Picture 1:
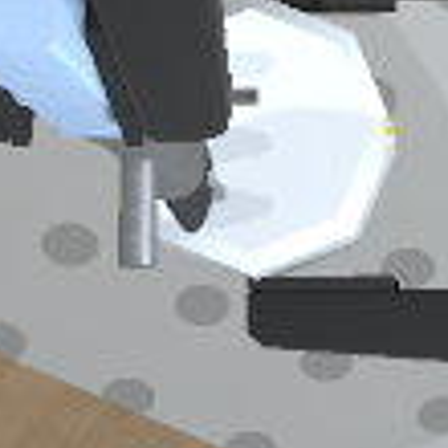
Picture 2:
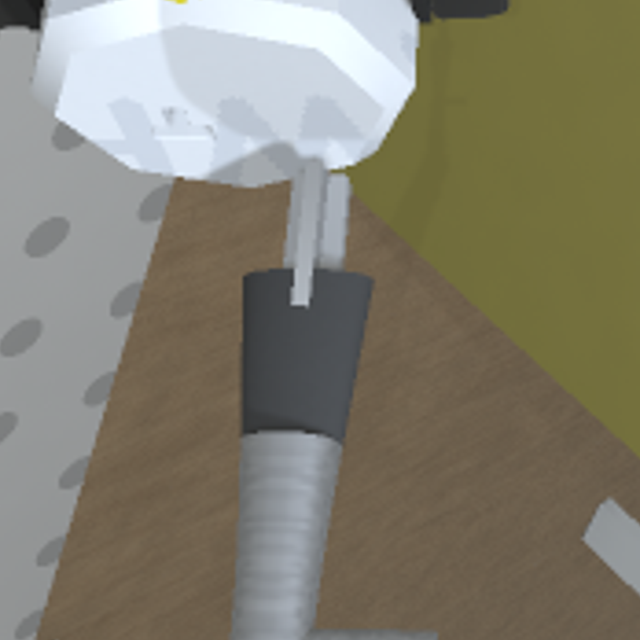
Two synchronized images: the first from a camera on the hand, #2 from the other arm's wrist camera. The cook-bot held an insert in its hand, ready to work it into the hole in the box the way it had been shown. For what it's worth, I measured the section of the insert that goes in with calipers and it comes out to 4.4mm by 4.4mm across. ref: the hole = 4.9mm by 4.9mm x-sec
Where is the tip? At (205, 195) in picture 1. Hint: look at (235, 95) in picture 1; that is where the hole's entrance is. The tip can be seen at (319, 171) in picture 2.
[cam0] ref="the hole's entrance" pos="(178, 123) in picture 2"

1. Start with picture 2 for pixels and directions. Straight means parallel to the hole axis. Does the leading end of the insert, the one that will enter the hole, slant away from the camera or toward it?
toward
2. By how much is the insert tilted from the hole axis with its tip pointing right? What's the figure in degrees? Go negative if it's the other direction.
2
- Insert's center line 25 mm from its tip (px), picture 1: (163, 154)
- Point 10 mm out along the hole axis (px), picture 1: (226, 79)
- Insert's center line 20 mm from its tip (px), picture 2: (294, 417)
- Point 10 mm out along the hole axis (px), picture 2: (165, 239)
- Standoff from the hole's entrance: 3 mm
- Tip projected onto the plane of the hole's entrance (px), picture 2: (321, 137)
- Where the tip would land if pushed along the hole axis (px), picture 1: (208, 199)
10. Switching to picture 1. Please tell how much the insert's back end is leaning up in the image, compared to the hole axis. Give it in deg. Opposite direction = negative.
2
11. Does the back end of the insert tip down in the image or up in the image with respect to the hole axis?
Up
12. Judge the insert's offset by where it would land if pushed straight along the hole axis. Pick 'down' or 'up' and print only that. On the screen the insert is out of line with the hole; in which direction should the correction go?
up
